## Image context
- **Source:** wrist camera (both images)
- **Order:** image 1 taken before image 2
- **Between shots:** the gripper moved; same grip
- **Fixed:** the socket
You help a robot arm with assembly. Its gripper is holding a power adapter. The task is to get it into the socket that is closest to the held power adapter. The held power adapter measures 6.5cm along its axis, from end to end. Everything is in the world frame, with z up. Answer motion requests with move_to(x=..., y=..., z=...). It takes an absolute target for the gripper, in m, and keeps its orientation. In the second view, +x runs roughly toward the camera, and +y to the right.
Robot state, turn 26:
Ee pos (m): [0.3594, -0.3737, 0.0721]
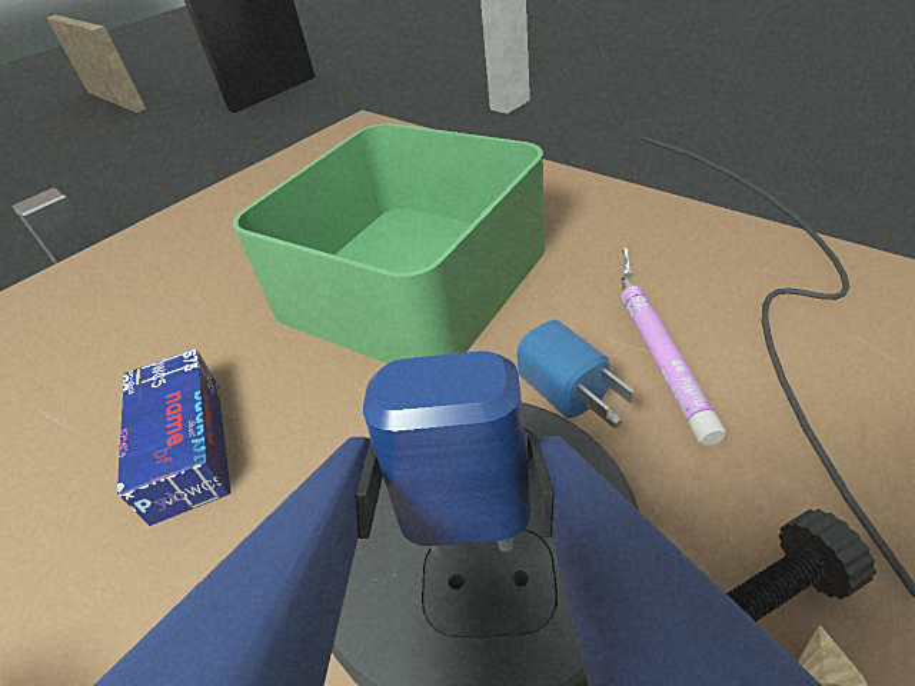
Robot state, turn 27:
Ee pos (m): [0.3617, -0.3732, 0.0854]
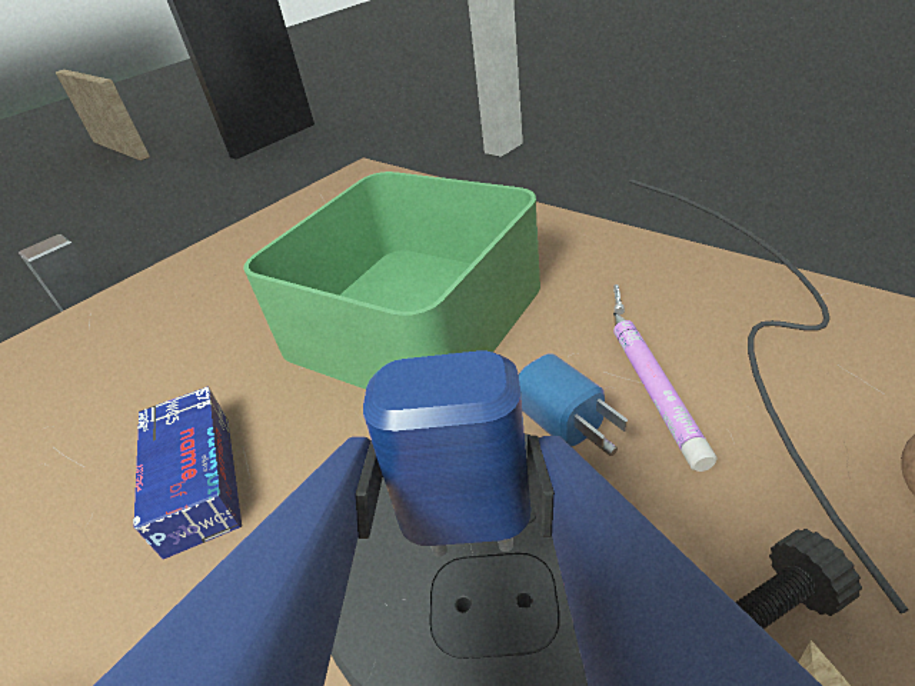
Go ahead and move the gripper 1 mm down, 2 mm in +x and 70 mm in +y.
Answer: move_to(x=0.3637, y=-0.3032, z=0.0844)
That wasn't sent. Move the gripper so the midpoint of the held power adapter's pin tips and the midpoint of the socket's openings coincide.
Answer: move_to(x=0.3652, y=-0.3700, z=0.0596)
